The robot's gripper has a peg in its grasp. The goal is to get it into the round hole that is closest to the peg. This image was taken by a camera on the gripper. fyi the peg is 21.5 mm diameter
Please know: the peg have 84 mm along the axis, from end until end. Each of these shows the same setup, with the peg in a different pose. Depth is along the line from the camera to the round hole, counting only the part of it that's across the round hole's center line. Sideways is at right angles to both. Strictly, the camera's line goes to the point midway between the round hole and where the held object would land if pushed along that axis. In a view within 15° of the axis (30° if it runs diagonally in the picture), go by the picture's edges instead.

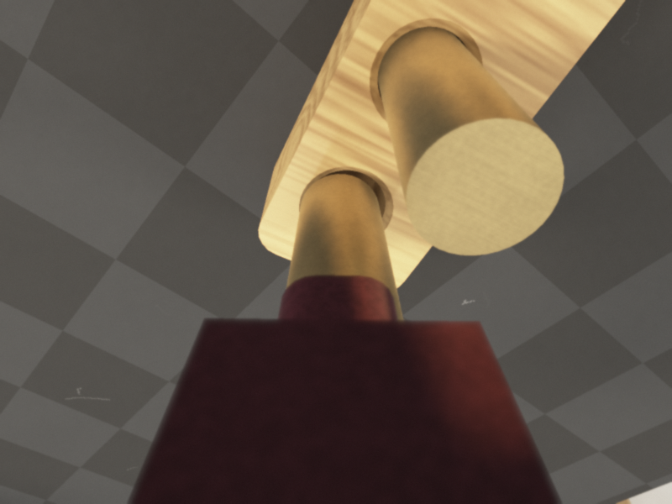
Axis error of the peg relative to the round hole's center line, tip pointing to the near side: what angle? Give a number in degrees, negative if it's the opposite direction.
-8
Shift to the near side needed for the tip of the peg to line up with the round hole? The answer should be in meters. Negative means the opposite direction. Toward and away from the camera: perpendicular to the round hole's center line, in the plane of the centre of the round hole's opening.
-0.001
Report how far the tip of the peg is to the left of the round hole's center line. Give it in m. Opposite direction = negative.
0.002
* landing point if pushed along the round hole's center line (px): (339, 207)

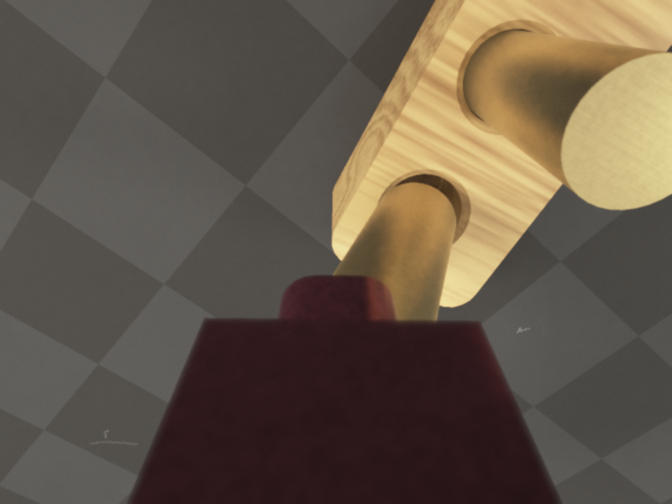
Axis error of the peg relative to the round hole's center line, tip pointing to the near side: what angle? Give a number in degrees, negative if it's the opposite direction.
-8
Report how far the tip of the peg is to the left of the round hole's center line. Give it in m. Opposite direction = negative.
0.003
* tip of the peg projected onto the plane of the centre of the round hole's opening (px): (412, 215)

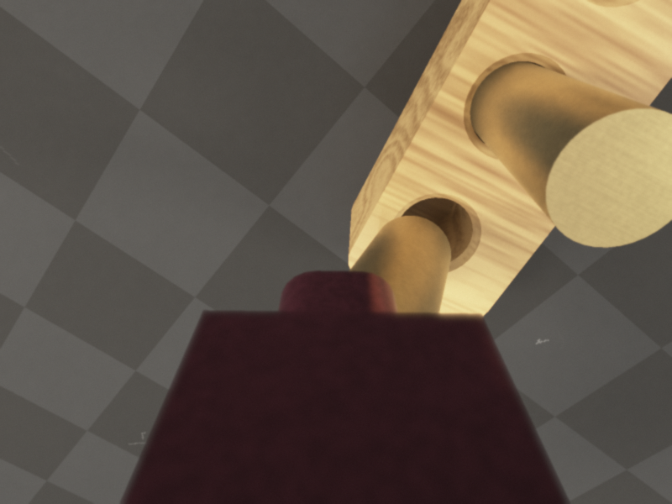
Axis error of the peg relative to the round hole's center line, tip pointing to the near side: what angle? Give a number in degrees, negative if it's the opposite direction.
-12
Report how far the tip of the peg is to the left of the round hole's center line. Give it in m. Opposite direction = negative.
0.008
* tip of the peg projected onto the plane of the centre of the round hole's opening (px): (408, 240)

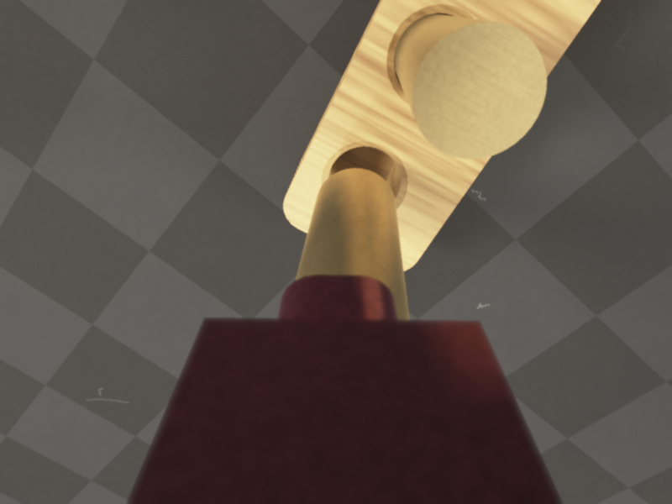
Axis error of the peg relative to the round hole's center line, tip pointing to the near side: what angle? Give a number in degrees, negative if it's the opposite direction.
1
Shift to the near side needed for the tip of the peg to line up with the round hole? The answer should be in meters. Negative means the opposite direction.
0.000
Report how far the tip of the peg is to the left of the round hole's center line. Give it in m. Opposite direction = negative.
0.002
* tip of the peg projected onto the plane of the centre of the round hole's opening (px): (356, 184)

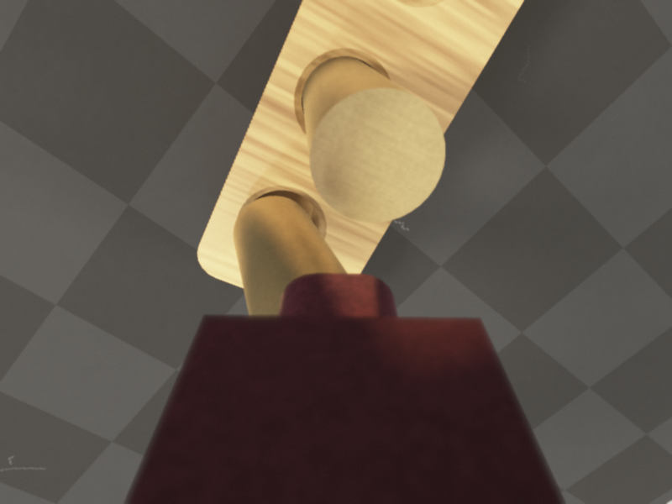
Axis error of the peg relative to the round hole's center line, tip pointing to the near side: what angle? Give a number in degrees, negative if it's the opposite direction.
-4
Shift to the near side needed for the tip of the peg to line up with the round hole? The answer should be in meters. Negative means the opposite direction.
-0.002
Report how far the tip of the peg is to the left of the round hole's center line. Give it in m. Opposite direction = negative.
0.002
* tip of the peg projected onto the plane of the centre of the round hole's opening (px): (274, 222)

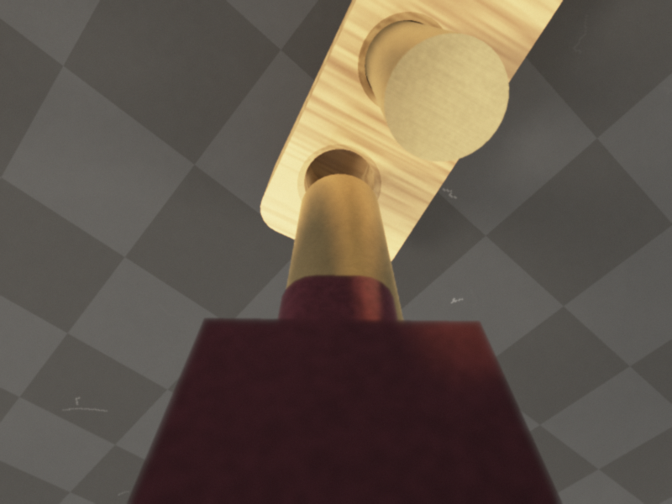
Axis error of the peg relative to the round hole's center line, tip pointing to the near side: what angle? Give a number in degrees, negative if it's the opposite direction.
0
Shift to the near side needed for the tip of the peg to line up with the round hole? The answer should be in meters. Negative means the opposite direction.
0.000
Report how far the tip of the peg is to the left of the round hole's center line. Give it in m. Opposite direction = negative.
0.000
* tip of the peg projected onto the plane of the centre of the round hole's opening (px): (339, 185)

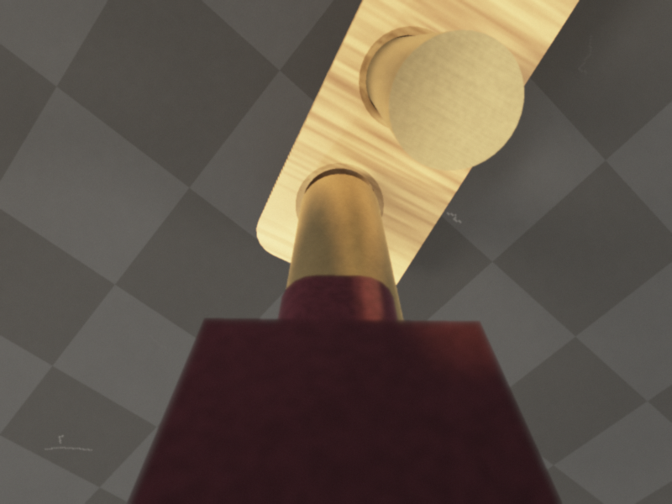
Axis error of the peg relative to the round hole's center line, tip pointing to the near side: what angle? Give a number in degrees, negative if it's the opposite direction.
4
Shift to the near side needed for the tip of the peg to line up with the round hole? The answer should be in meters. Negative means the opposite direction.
-0.002
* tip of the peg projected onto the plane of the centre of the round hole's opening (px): (339, 199)

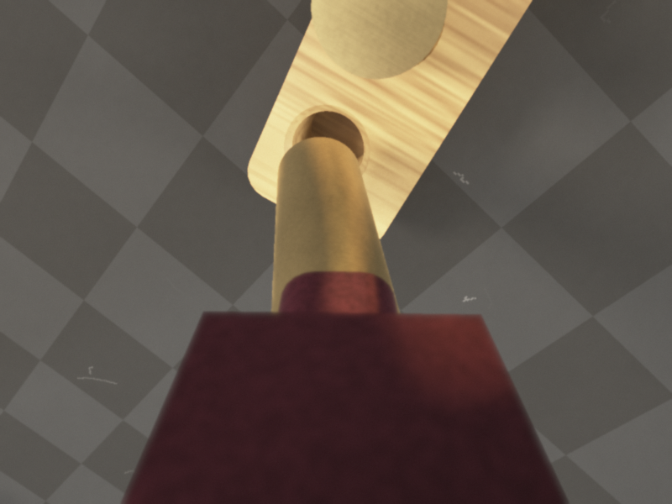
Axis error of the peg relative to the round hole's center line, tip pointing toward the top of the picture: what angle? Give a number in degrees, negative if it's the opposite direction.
11
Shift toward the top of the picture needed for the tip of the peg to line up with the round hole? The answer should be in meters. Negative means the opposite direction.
0.002
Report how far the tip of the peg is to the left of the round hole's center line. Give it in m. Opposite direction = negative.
-0.002
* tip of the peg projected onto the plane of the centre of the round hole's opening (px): (332, 157)
